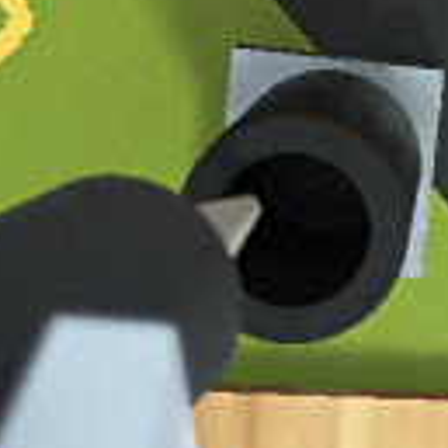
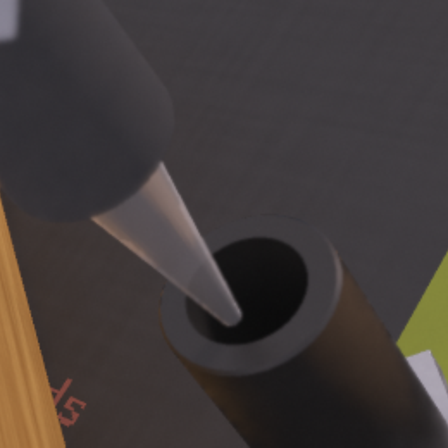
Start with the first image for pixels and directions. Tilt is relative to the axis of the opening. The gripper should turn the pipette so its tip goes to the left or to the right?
So the tip goes to the left.

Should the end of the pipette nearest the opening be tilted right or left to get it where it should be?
left

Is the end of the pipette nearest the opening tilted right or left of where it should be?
right

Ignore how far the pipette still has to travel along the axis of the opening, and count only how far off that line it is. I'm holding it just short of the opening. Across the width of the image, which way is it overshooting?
To the left.

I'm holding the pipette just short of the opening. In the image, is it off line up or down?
up
